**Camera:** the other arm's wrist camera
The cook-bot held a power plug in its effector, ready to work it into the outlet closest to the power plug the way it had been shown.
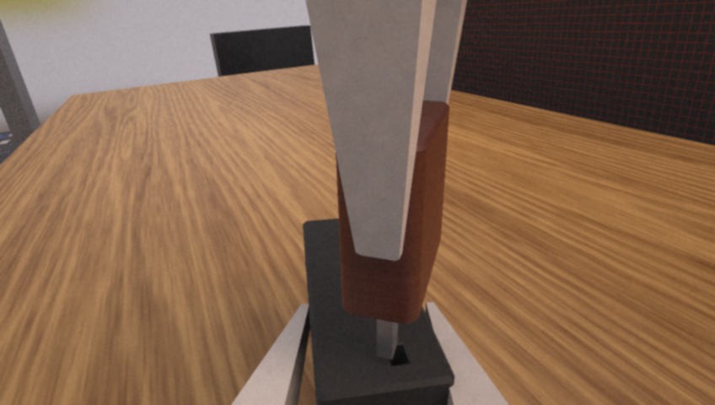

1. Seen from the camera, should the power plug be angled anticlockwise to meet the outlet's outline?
Yes
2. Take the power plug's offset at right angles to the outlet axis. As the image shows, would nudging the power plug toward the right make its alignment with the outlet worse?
Yes
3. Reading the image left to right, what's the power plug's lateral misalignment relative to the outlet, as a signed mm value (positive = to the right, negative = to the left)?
+2.4 mm
